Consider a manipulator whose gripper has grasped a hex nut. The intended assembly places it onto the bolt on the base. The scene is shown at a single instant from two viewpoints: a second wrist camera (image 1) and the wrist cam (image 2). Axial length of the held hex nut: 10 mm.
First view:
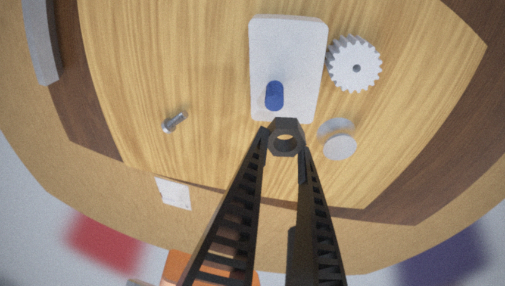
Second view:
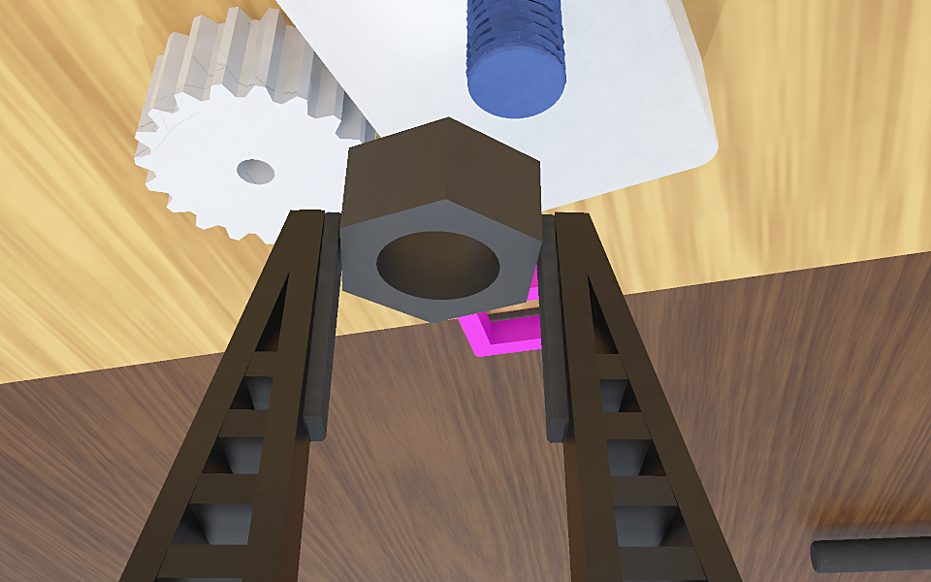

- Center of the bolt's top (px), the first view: (274, 104)
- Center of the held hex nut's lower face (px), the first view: (284, 131)
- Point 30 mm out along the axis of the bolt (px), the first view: (272, 138)
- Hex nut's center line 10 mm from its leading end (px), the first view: (285, 143)
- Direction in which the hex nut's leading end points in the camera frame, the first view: [0.08, -0.68, 0.73]
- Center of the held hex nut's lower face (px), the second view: (441, 186)
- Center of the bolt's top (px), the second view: (516, 85)
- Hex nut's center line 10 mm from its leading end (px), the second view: (438, 265)
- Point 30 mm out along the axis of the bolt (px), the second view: (523, 296)
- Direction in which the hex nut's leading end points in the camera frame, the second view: [0.02, -0.85, 0.53]
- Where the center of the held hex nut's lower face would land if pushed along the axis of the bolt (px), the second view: (444, 70)
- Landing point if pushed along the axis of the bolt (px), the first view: (284, 112)
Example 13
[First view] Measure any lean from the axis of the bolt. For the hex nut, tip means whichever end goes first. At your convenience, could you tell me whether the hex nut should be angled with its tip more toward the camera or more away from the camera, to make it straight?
Toward
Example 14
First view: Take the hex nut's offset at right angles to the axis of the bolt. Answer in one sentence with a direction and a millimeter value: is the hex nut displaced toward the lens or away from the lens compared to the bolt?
It is displaced 5.9 mm away from the lens.
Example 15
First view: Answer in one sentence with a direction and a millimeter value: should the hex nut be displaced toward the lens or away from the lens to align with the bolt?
It should be displaced 5.9 mm toward the lens.
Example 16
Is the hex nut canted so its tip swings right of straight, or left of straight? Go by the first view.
Left
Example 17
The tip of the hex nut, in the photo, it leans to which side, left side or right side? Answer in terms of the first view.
left
